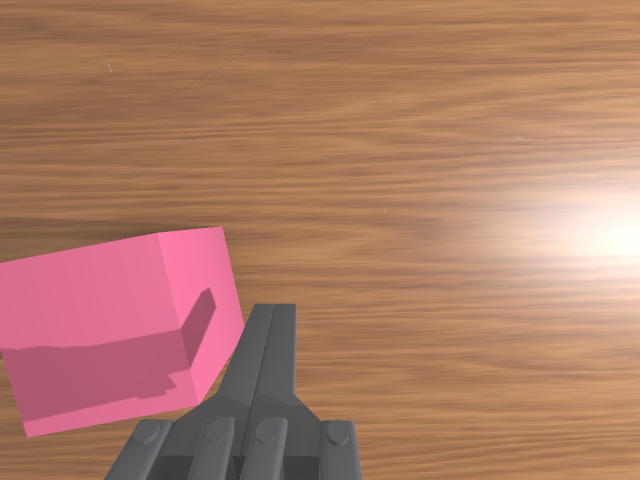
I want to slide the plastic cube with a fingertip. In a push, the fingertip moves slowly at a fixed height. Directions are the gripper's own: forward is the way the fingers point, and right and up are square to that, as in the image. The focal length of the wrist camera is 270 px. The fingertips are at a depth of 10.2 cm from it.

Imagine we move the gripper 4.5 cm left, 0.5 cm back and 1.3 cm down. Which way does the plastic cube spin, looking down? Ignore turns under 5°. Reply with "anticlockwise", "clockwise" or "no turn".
clockwise
